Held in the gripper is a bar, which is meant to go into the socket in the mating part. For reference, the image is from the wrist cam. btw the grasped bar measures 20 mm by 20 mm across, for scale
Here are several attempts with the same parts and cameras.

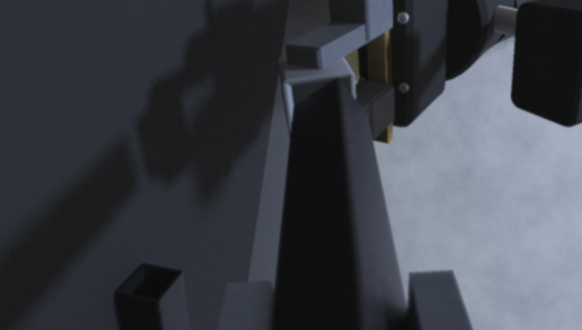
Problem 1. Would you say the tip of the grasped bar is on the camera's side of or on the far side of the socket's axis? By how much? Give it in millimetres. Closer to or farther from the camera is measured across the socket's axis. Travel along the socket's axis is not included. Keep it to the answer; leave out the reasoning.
2 mm to the camera's side
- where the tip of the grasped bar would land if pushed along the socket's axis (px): (326, 101)

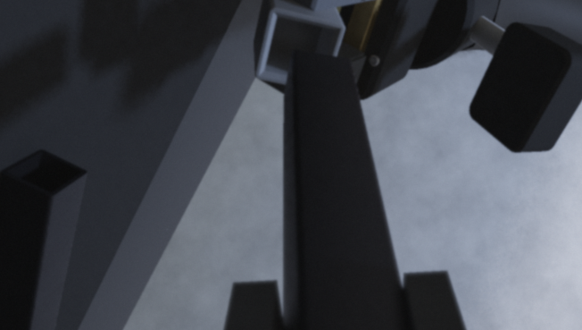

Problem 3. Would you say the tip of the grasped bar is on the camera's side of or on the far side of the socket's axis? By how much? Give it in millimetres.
6 mm to the far side
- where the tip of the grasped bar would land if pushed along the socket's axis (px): (312, 64)

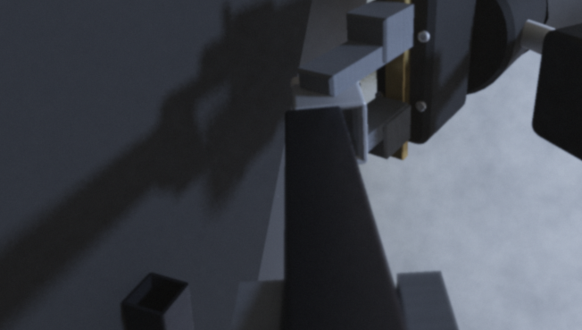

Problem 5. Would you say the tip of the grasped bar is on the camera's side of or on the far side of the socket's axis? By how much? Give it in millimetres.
4 mm to the camera's side
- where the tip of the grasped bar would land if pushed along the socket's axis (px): (314, 131)

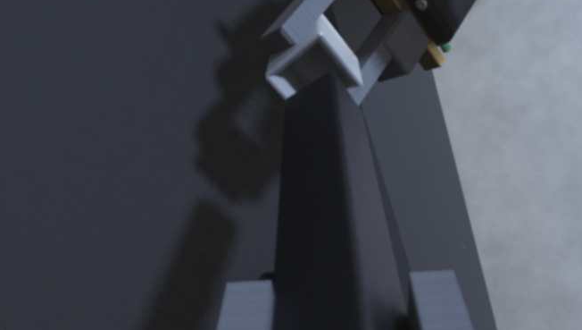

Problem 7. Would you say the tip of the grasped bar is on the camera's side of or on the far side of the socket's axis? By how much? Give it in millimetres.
4 mm to the far side
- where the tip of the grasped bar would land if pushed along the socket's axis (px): (323, 92)

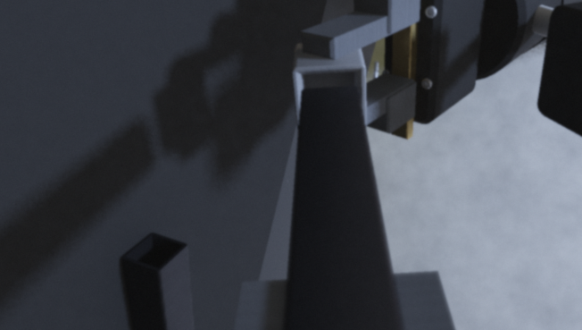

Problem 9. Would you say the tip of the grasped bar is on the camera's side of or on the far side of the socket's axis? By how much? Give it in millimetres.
0 mm
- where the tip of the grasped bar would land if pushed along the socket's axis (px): (330, 100)

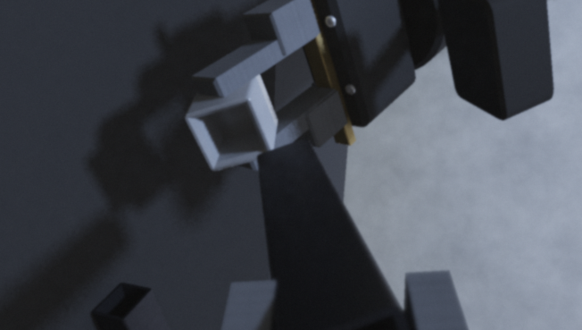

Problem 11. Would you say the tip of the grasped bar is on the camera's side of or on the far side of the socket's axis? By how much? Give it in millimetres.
1 mm to the far side
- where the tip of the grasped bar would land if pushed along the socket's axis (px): (292, 150)
